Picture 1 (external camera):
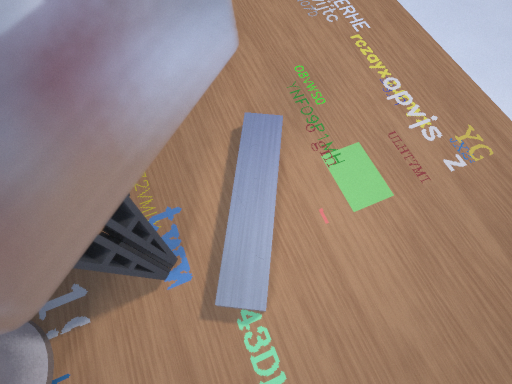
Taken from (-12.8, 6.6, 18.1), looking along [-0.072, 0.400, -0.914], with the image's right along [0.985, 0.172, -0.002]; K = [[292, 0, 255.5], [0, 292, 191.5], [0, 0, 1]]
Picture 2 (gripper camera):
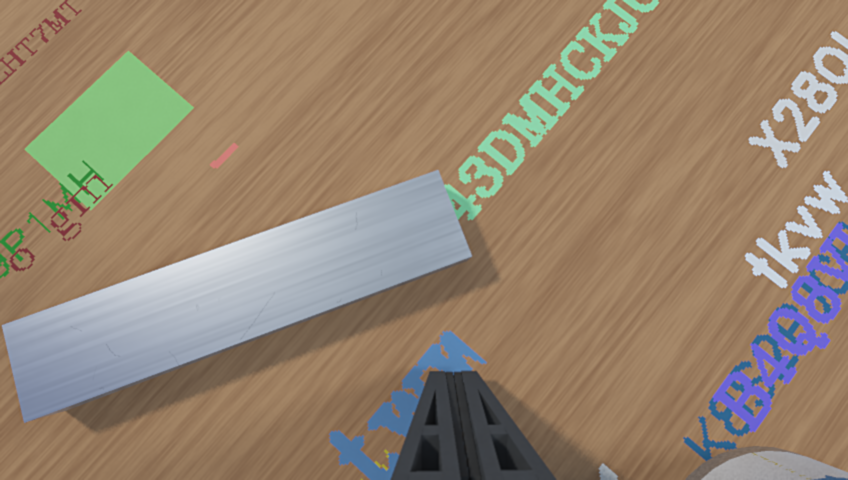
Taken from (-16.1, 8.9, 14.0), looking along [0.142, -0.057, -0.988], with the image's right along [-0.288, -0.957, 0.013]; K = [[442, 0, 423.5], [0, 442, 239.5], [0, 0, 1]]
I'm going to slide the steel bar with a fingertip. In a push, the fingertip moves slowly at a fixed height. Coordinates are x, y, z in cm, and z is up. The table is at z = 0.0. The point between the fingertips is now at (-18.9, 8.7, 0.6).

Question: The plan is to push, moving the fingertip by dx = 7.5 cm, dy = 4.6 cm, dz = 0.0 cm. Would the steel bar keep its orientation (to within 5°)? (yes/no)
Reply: no
